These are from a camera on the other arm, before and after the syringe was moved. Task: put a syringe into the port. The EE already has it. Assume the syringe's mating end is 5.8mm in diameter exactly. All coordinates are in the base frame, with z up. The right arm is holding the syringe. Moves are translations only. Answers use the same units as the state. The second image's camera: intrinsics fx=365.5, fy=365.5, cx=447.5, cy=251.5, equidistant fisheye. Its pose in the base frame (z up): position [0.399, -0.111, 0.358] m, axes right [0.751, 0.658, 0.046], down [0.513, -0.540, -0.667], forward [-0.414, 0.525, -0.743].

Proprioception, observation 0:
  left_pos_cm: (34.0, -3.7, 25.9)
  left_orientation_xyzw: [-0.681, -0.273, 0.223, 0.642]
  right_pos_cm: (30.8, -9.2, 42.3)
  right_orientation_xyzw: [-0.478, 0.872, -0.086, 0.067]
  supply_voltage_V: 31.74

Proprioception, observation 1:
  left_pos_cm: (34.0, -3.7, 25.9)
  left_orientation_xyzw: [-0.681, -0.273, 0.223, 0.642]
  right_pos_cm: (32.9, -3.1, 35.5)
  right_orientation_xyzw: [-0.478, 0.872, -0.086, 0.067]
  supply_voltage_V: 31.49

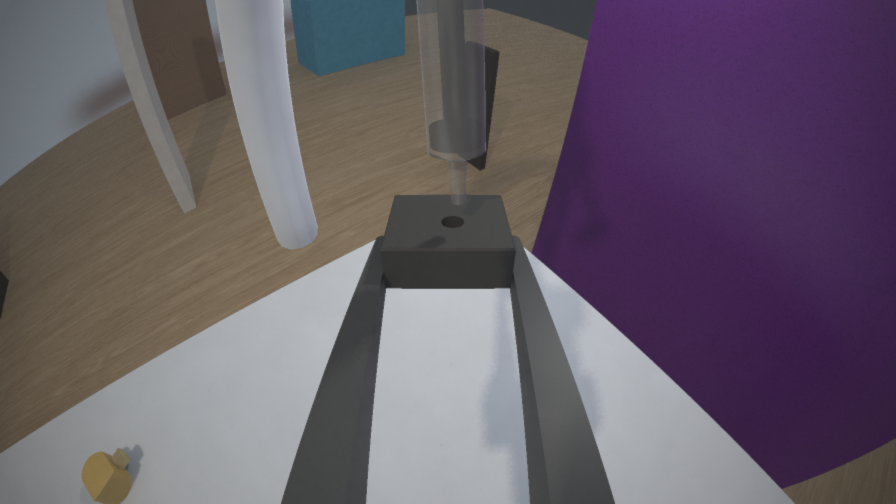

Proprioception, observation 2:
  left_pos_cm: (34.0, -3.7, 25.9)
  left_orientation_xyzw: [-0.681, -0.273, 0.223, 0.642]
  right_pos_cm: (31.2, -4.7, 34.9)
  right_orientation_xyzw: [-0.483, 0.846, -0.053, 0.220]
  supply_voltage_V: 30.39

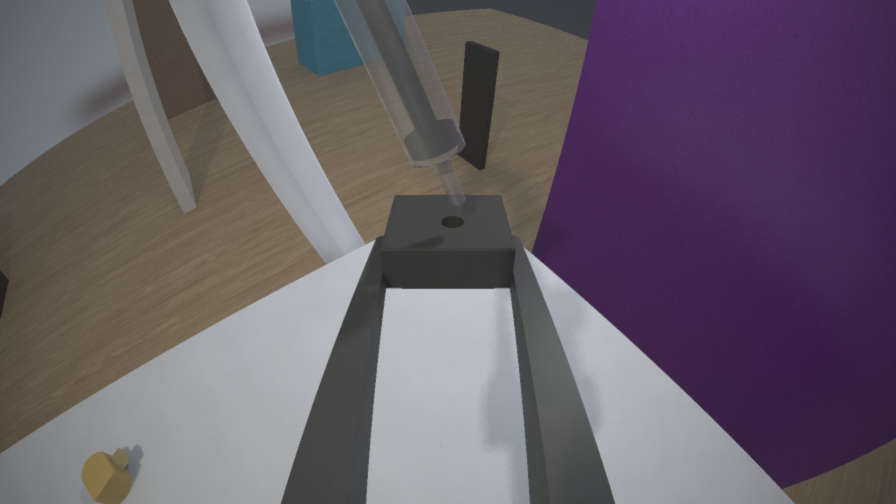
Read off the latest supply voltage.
30.39 V
